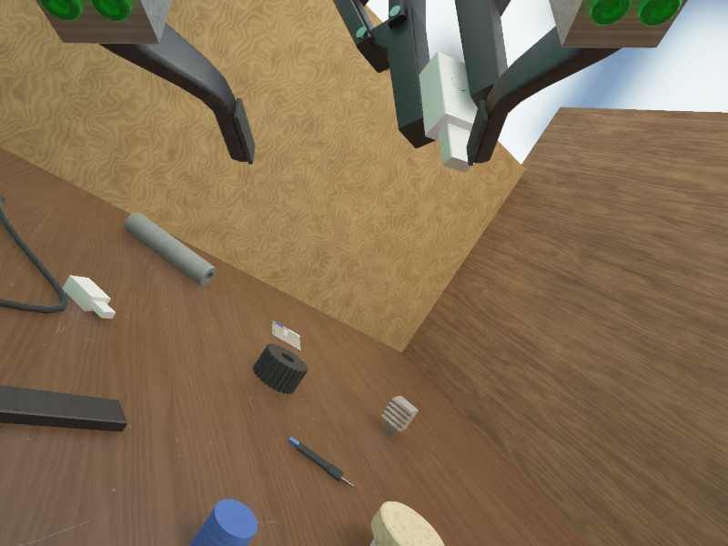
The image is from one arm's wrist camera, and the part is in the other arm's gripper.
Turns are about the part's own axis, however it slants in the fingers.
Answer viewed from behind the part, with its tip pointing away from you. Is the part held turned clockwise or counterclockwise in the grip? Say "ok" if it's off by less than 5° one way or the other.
Clockwise
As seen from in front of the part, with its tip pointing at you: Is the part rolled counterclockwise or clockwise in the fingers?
Counterclockwise
